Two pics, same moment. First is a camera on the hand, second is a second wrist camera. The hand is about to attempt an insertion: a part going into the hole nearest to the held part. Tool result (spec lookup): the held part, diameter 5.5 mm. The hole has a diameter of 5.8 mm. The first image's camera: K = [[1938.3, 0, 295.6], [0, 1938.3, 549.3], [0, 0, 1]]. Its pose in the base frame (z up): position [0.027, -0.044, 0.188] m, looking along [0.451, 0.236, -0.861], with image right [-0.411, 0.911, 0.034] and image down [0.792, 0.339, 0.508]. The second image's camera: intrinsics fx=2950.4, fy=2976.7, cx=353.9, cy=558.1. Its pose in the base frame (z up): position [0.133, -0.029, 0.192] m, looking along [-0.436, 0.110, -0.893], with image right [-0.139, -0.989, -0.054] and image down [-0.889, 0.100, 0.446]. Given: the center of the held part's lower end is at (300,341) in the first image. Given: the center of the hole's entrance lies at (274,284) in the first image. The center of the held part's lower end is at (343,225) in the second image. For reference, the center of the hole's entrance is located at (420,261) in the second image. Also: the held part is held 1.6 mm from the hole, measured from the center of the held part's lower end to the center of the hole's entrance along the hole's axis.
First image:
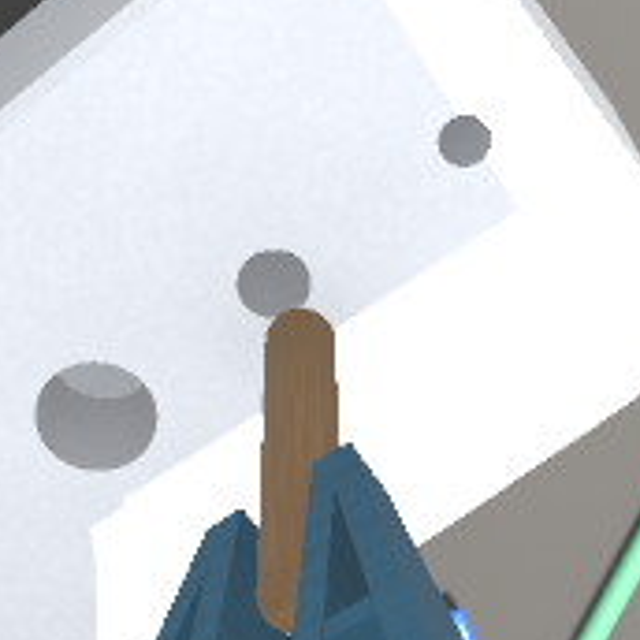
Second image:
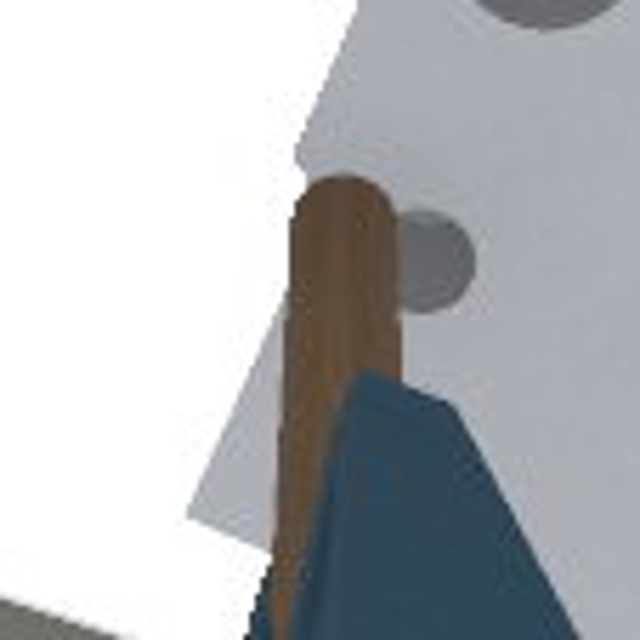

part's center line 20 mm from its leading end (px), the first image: (301,449)
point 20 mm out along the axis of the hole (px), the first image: (281,397)
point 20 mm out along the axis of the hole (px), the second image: (406,419)
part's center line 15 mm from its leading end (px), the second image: (342,344)
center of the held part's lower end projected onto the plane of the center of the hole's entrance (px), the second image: (345,214)
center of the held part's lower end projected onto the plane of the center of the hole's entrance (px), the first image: (299,333)

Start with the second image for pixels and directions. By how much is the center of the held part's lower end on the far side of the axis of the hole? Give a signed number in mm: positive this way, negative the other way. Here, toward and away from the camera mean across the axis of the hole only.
-2.0

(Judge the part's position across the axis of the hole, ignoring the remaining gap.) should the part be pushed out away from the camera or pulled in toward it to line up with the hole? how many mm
pushed out away from the camera, 2.0 mm

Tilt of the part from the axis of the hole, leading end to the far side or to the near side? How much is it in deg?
1 degree to the near side
